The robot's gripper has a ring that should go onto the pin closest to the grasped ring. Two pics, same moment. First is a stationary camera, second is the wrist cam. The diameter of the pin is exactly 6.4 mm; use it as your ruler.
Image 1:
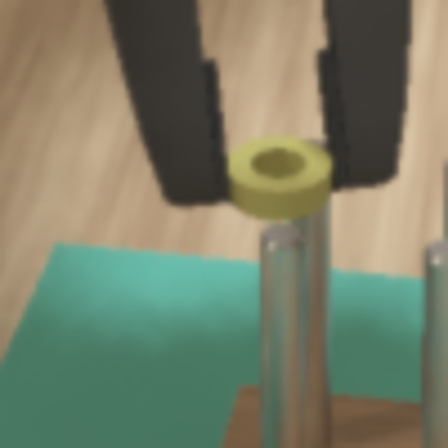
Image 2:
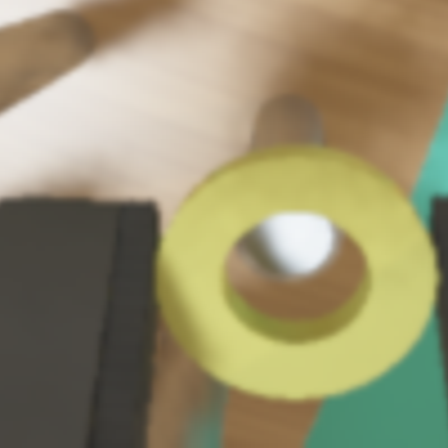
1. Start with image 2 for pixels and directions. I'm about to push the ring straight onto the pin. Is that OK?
Yes. It's lined up and straight, so push it straight on.
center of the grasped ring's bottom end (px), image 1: (278, 193)
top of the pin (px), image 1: (282, 233)
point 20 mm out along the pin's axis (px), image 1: (281, 105)
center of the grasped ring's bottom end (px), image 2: (296, 260)
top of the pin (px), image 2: (287, 237)
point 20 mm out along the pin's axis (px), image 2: (287, 323)
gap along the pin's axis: 6.3 mm
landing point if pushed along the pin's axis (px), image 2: (295, 237)
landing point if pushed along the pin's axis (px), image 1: (278, 233)
